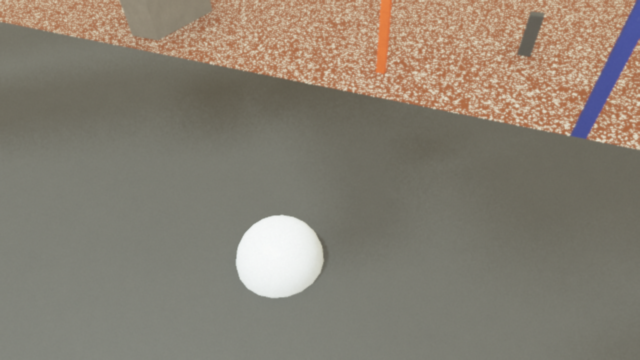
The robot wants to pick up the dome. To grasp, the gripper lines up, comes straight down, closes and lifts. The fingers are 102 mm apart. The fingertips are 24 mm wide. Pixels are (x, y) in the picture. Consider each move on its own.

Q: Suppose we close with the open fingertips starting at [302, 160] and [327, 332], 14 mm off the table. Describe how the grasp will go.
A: It slips out of the fingers as they lift.

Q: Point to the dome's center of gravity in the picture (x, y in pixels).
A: [278, 248]

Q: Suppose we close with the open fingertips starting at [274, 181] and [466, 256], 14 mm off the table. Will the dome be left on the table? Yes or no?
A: Yes
